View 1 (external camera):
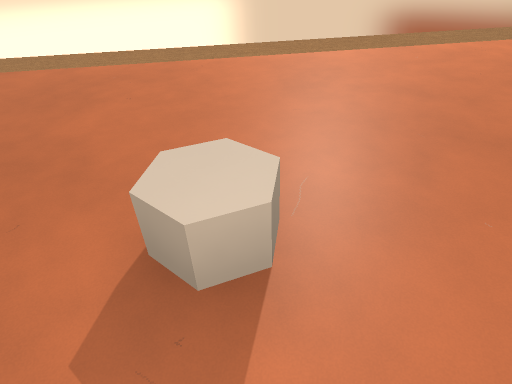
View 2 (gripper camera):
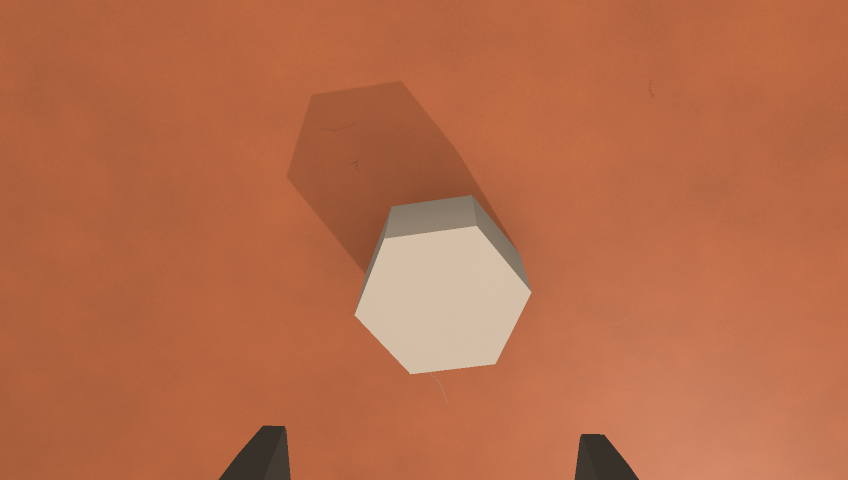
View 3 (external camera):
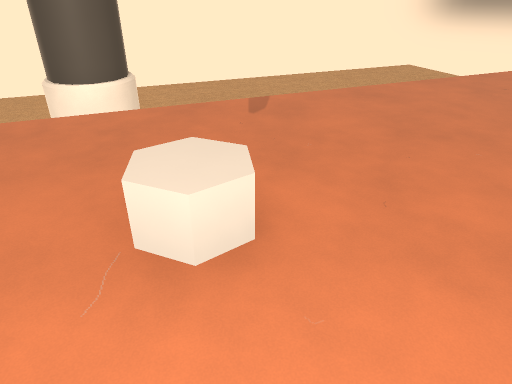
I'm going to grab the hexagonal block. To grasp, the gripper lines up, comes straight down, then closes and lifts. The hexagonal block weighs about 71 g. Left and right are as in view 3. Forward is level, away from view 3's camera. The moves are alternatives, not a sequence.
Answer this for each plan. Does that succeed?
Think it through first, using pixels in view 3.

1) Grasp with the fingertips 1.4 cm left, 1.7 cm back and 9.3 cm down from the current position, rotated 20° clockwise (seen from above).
Open fingertips: (134, 163) and (196, 215)
Their height above the table: 2.5 cm
Way in: clear.
The fingers overlap it by 0.8 cm from their tips.
Width at the pads: 5.1 cm
Once gripped, the pads press on it head-on.
Weight: about 71 g
Center of mass: (193, 194), 1.4 cm horizontally from the middle of where it's gripped
The pads can hold that.
Answer: Yes.

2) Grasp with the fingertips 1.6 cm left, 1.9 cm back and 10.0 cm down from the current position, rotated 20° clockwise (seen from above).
Open fingertips: (132, 179) and (192, 235)
Their height above the table: 1.8 cm
Way in: clear.
The fingers overlap it by 1.5 cm from their tips.
Width at the pads: 5.2 cm
Once gripped, the pads press on it head-on.
Weight: about 71 g
Center of mass: (193, 194), 1.7 cm horizontally from the middle of where it's gripped
The pads can hold that.
Answer: Yes.

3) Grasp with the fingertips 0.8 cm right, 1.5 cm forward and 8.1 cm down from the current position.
Open fingertips: (174, 123) and (272, 146)
Their height above the table: 3.7 cm
Way in: clear.
Between the pads: nothing. They close 0.4 cm short of it.
Answer: No.
